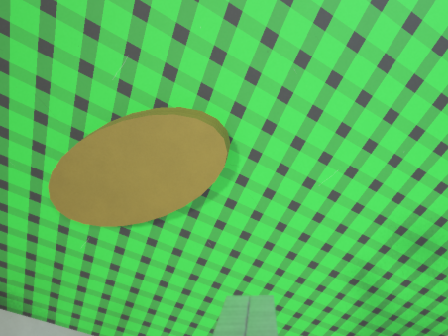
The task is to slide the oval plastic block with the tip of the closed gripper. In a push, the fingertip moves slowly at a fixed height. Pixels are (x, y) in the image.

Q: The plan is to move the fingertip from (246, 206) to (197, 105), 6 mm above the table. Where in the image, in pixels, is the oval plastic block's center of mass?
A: (138, 172)

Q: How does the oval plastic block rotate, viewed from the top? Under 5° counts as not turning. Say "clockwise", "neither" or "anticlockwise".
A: anticlockwise
